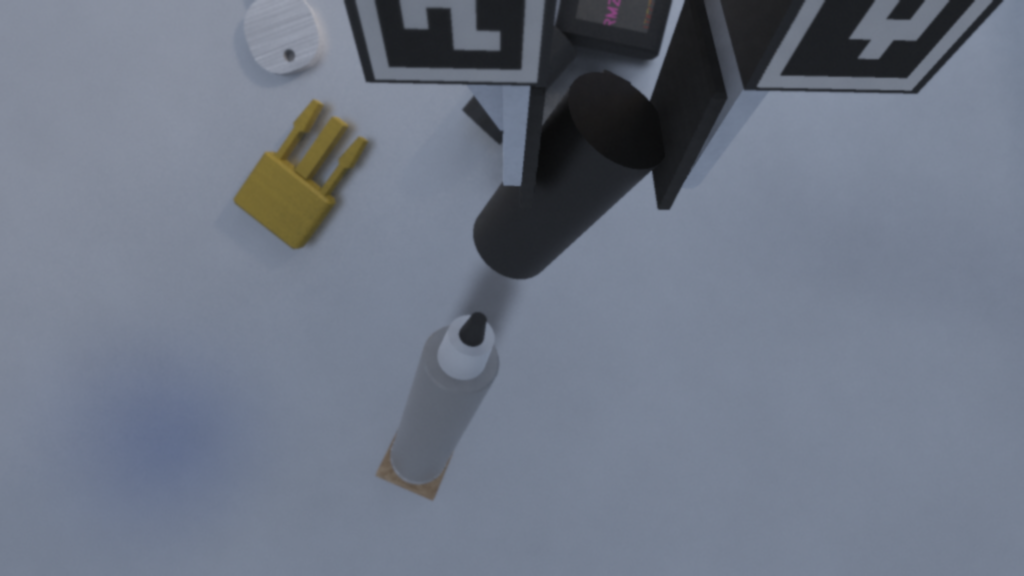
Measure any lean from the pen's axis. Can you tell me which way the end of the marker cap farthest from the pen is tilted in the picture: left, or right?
Right
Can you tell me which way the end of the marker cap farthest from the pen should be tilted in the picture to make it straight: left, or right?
Left
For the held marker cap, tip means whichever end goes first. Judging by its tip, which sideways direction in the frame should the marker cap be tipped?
Right
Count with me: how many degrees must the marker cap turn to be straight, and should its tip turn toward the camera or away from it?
7.1 degrees, toward the camera.
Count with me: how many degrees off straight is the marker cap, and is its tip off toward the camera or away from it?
7.1 degrees, away from the camera.
